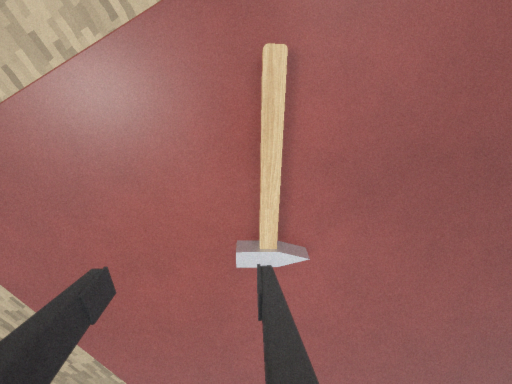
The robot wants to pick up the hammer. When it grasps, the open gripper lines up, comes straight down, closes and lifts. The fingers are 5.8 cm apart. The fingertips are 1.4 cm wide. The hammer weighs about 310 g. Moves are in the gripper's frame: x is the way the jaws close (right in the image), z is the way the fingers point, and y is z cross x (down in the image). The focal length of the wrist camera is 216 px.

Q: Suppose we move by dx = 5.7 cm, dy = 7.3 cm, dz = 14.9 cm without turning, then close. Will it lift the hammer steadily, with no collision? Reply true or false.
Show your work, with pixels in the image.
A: Open fingertips: (252, 229) and (301, 228)
Their height above the table: 0.9 cm
Way in: clear.
The fingers overlap it by 0.8 cm from their tips.
Width at the pads: 2.1 cm
Once gripped, the pads press on it about 5° from head-on.
Weight: about 310 g
Center of mass: (265, 243), 1.9 cm horizontally from the middle of where it's gripped
The pads can hold that.
Answer: true
